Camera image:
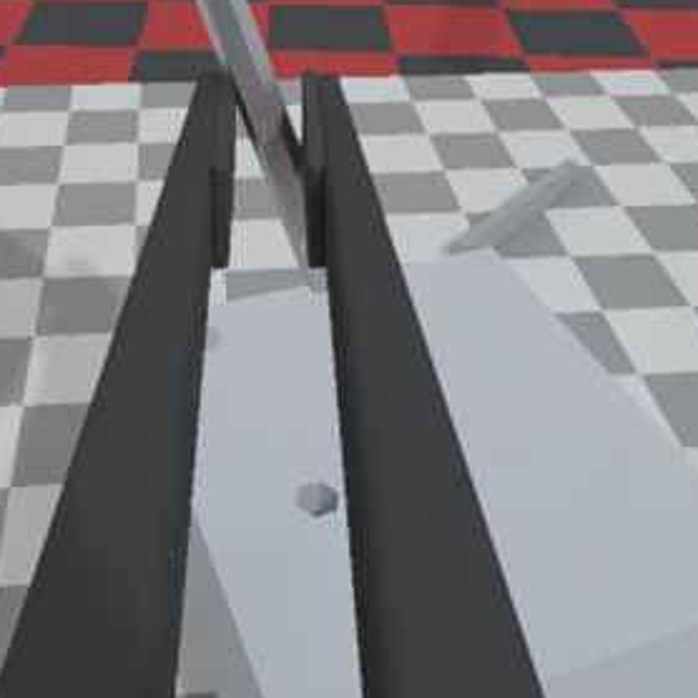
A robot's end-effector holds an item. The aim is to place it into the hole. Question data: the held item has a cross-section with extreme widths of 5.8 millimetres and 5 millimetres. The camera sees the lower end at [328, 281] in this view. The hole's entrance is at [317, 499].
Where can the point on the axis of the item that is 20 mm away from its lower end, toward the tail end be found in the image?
[277, 147]

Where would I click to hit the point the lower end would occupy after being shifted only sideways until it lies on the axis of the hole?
[323, 295]

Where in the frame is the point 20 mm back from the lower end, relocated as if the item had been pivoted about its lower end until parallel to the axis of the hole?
[332, 141]

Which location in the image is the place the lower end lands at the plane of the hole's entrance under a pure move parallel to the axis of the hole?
[321, 481]

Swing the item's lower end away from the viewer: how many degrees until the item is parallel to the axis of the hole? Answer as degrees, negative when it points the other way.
0

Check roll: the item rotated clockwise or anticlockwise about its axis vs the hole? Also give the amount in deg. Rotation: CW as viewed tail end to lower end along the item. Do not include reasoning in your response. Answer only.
20° clockwise

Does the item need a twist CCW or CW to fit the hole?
It needs a 20° twist CCW.

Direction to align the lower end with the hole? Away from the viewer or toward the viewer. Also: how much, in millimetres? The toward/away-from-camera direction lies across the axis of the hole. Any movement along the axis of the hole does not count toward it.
3.1 mm toward

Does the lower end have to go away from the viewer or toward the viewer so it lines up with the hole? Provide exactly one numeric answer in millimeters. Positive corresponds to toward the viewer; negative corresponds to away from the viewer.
+3.1

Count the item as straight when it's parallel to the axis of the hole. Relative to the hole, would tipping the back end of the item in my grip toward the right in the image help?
Yes

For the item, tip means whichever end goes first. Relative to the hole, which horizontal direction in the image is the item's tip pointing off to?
Right

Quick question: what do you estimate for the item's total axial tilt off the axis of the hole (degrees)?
20
